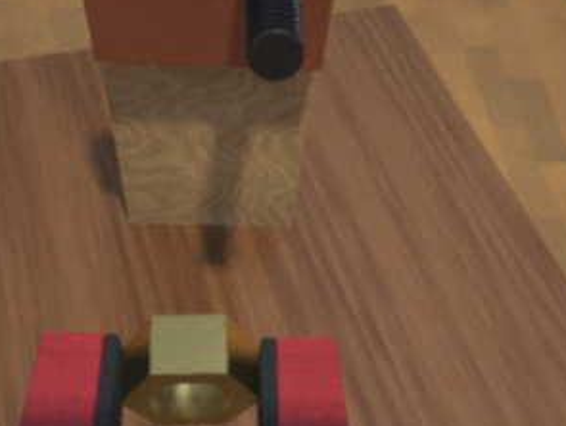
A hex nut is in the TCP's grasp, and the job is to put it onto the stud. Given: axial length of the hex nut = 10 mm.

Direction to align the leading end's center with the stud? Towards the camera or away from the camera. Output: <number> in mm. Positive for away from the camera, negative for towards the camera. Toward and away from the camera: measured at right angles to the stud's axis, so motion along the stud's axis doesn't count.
-6.2
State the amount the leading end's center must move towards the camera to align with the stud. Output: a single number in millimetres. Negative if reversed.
6.2
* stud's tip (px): (275, 57)
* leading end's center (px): (190, 345)
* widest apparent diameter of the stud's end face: 57 px
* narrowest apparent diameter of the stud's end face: 51 px
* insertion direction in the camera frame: [-0.02, -0.89, 0.45]
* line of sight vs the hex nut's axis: 60°
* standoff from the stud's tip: 62.9 mm
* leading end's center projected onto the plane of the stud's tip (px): (199, 84)
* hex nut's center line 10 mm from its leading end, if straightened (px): (188, 400)
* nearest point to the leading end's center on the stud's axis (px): (288, 324)
